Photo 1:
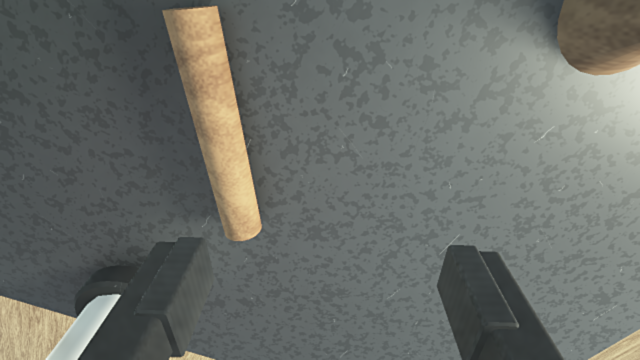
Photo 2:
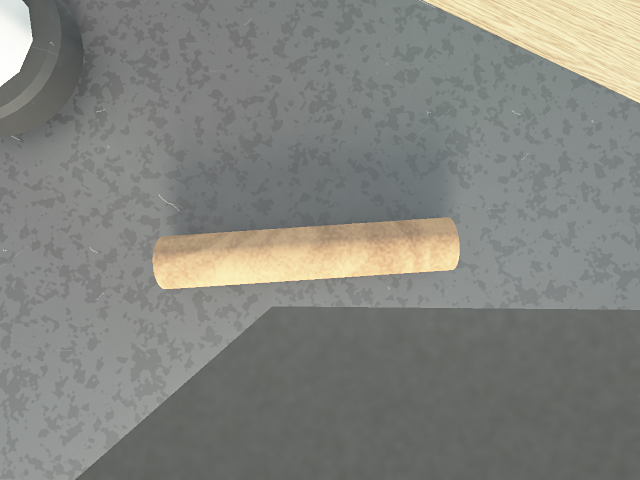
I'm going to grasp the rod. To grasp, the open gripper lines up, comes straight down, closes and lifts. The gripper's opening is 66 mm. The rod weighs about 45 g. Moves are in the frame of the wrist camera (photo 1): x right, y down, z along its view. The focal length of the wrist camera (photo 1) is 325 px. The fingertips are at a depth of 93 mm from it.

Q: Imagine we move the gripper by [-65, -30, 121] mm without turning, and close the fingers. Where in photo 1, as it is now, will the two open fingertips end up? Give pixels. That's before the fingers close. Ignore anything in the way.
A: [173, 169] and [273, 172]

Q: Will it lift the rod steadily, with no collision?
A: Yes

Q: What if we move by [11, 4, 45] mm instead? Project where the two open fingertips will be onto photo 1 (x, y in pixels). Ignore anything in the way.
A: [272, 242] and [428, 247]

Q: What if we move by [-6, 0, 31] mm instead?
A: [223, 239] and [395, 244]

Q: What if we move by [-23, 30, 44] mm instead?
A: [192, 304] and [347, 309]

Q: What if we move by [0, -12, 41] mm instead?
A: [244, 205] and [403, 209]

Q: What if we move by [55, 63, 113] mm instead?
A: [356, 314] and [461, 318]

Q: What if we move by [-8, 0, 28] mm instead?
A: [215, 241] and [392, 246]
